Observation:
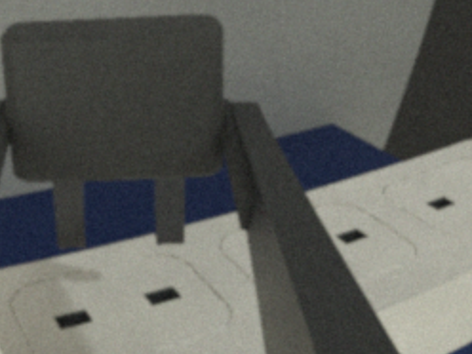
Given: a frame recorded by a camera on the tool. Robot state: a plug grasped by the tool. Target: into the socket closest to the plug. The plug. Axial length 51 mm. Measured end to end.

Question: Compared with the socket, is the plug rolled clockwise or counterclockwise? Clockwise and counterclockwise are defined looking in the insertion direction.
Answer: Clockwise

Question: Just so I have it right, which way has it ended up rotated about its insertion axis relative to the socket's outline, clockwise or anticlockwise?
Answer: Clockwise

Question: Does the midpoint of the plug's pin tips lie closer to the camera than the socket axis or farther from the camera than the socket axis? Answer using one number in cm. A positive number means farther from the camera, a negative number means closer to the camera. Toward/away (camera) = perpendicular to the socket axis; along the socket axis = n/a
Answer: +0.5

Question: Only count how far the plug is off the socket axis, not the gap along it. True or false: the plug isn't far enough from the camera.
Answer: False
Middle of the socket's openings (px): (118, 307)
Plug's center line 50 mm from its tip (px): (111, 29)
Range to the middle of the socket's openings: 17.9 cm
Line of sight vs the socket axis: 54°
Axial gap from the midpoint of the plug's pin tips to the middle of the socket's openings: 1.4 cm
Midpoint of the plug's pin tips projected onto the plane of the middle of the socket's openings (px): (122, 294)
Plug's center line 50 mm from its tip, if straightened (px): (111, 29)
